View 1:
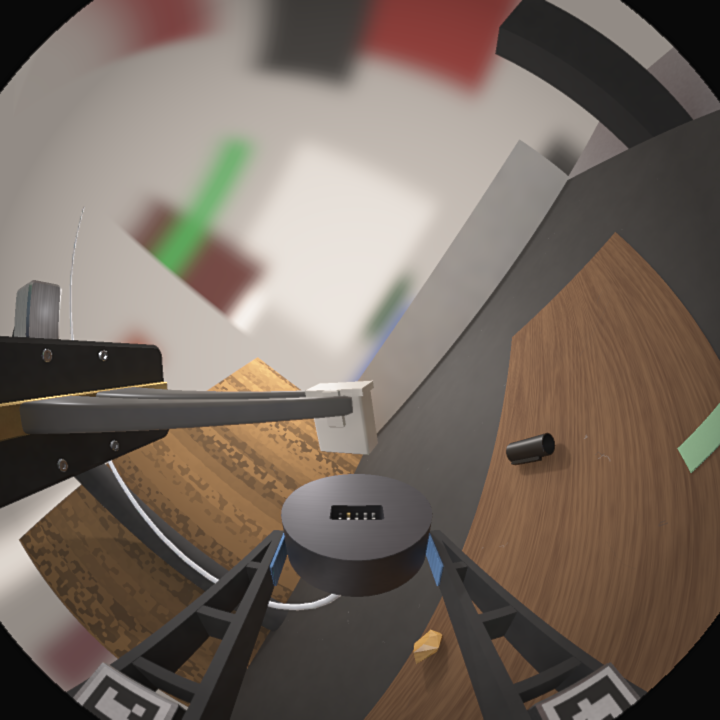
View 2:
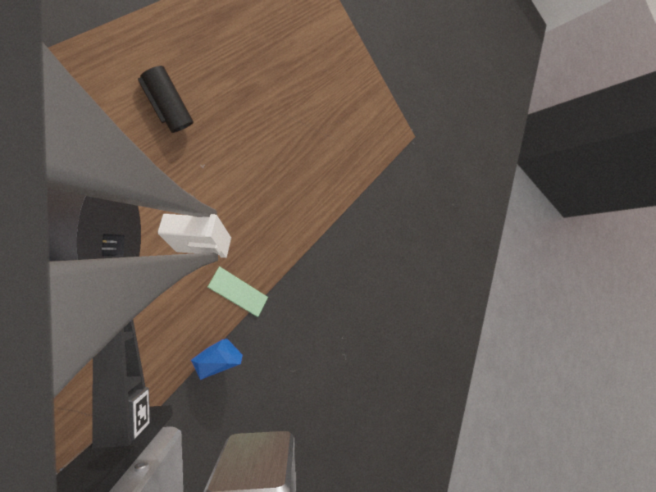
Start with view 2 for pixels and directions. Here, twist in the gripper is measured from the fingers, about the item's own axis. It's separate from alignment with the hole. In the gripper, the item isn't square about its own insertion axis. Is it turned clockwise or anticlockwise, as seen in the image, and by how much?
clockwise, 25°

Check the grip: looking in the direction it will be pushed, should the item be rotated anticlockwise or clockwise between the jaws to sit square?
It should be rotated anticlockwise between the jaws.

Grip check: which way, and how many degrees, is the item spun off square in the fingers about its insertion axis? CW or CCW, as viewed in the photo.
CW 25°

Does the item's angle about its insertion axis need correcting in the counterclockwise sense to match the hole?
Yes.

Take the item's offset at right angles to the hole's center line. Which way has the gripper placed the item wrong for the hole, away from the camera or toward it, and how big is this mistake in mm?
Toward the camera, 2 mm.

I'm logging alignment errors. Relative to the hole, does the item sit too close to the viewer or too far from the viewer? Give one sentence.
It sits too close to the viewer.

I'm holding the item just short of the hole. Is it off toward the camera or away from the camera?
It's off toward the camera.

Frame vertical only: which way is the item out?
Toward the top

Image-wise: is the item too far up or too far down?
Too far up

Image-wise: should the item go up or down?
Down

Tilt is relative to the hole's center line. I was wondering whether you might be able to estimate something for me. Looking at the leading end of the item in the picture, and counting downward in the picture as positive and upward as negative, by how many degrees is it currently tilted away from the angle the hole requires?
-2°

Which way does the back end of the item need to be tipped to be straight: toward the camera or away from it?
The back end needs to be tipped away from the camera.
